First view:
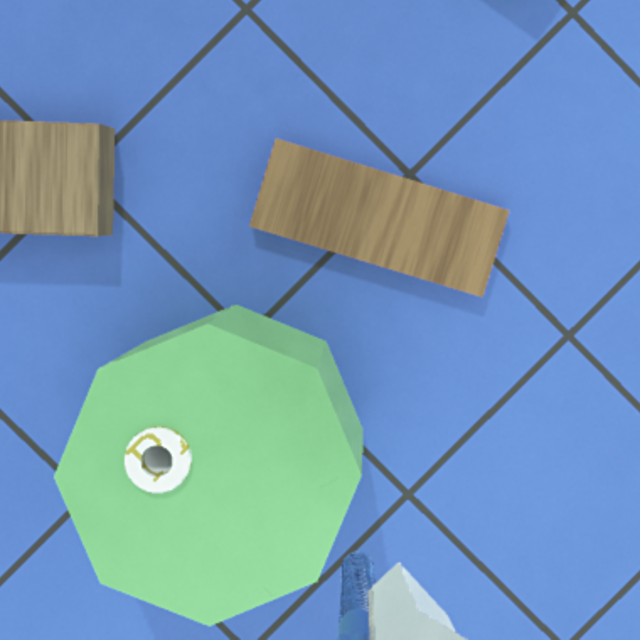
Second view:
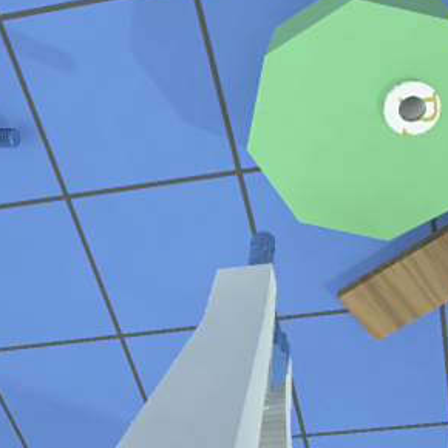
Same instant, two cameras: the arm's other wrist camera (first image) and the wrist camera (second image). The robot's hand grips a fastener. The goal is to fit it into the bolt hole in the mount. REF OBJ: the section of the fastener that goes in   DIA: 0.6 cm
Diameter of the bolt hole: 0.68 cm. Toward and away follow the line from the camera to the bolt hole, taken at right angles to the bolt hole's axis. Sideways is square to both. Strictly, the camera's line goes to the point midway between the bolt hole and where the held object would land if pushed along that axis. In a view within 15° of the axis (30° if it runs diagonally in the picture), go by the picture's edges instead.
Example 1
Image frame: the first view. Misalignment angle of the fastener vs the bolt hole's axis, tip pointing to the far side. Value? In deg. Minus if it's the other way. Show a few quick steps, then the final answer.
If it were straight, the fastener would be seen about 27° from end-on
It's seen about 24° from end-on
Its back end leans 27 - 24 = 3° to the near side, so its tip points to the far side
So: 3

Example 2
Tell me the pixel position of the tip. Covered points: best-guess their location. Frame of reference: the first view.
(357, 566)

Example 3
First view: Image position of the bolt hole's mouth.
(156, 461)

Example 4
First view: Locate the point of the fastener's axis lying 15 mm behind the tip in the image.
(357, 607)

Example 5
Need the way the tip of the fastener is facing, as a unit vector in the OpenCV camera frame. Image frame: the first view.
[-0.04, 0.03, 1.00]

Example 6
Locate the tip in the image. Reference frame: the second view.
(263, 240)

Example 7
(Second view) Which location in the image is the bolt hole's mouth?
(412, 109)

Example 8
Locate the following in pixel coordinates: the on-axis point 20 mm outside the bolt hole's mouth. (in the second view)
(422, 140)

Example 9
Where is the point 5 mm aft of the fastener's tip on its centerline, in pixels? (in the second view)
(262, 252)

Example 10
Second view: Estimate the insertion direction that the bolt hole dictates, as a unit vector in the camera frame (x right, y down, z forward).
[0.06, -0.46, 0.89]

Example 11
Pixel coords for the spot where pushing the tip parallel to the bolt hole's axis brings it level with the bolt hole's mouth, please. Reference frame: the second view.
(270, 205)

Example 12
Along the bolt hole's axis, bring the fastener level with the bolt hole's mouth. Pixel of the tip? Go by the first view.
(359, 522)

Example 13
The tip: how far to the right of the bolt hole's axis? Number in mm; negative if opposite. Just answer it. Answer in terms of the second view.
-35.8
